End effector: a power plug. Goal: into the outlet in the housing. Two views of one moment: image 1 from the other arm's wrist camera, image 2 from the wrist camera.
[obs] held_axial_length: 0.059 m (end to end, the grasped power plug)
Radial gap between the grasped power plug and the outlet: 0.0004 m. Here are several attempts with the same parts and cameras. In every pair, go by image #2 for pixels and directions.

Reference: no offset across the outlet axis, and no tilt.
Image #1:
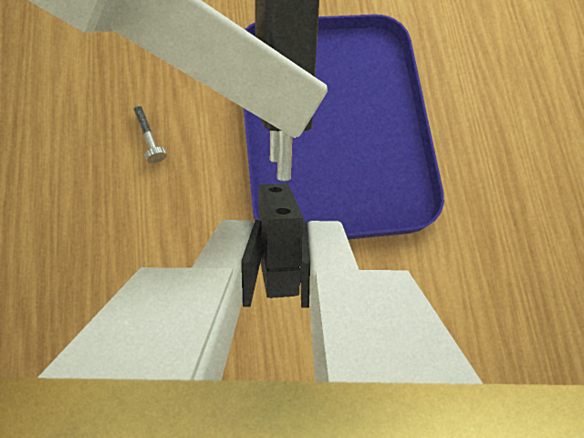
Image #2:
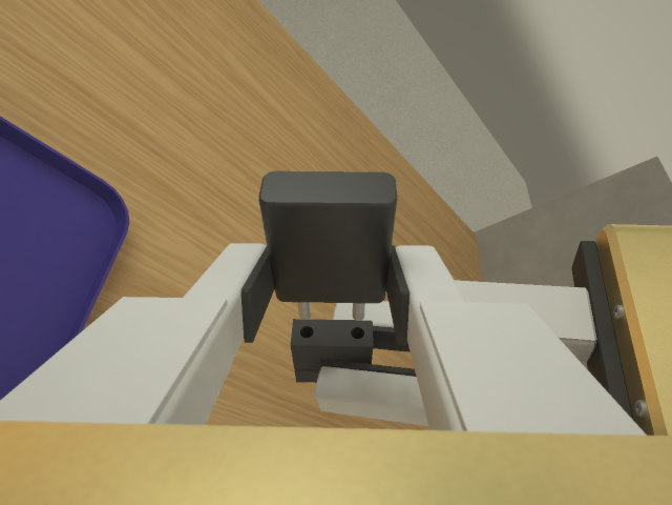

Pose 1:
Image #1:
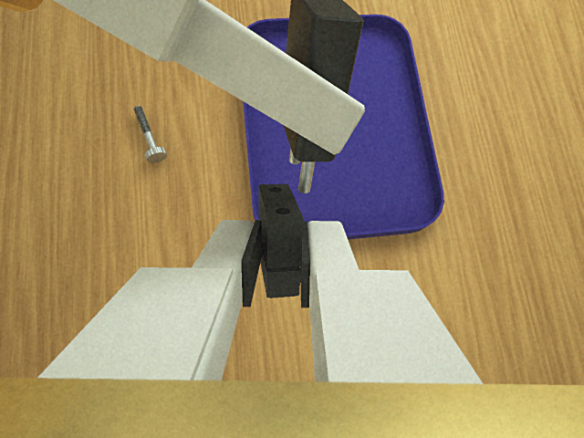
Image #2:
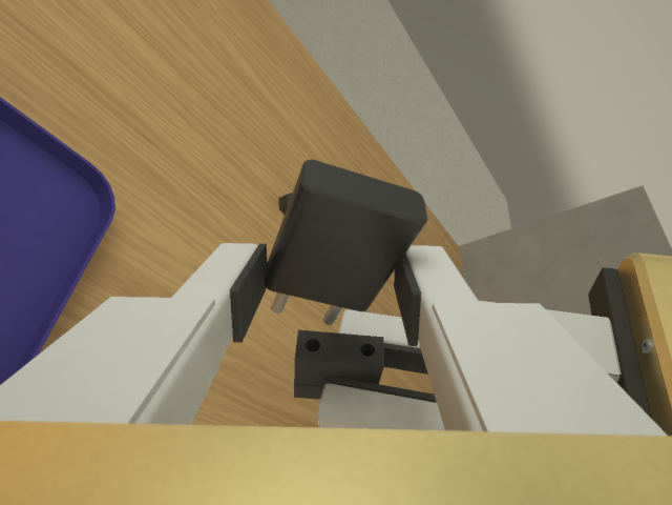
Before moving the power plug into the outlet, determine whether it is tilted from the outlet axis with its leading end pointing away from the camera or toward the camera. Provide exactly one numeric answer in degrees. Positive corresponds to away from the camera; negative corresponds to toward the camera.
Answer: -2
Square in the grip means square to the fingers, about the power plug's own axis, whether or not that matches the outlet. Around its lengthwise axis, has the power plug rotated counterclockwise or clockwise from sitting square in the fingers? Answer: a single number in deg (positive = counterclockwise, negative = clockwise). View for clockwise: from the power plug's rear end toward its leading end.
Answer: 0
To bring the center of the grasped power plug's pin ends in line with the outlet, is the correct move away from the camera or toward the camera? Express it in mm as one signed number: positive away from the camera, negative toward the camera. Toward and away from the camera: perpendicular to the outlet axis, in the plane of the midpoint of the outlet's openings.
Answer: -9
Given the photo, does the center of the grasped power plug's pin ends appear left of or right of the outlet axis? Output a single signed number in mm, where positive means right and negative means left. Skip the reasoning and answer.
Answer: -14
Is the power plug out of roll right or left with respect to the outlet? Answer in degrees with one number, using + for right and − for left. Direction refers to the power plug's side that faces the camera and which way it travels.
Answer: +1
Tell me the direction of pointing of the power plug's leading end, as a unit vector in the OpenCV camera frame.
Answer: [-0.33, 0.65, 0.68]
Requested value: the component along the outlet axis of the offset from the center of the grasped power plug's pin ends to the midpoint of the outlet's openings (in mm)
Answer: 4

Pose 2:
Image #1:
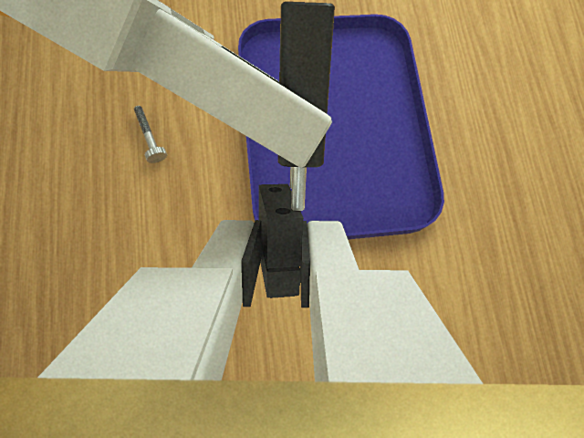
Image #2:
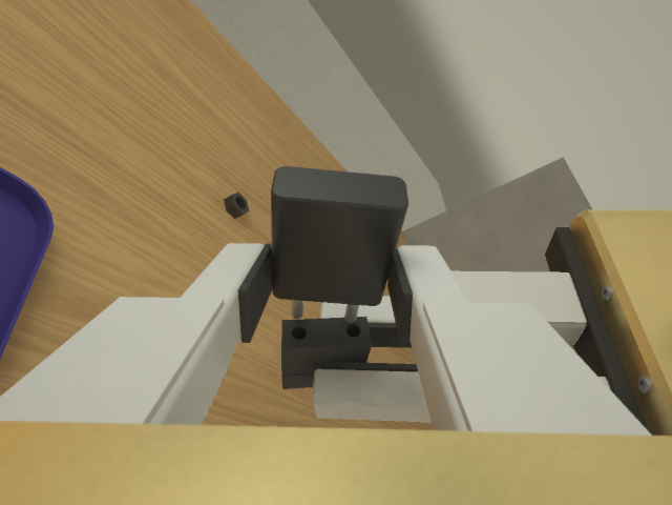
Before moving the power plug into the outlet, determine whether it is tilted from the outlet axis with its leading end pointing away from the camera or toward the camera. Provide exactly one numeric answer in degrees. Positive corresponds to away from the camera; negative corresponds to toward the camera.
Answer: 0
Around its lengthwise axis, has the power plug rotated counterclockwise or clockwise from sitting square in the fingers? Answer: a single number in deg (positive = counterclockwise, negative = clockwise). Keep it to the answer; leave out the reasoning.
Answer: 0
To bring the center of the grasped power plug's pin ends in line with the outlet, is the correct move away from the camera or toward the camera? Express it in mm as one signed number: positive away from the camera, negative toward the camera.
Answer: -6
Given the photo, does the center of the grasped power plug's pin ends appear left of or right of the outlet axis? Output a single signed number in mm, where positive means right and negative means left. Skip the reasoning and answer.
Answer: -2
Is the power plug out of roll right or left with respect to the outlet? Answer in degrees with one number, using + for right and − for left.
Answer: -8
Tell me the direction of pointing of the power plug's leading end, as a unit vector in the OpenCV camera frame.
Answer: [-0.09, 0.67, 0.73]
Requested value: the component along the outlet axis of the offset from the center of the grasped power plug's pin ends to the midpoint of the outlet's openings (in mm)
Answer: 0
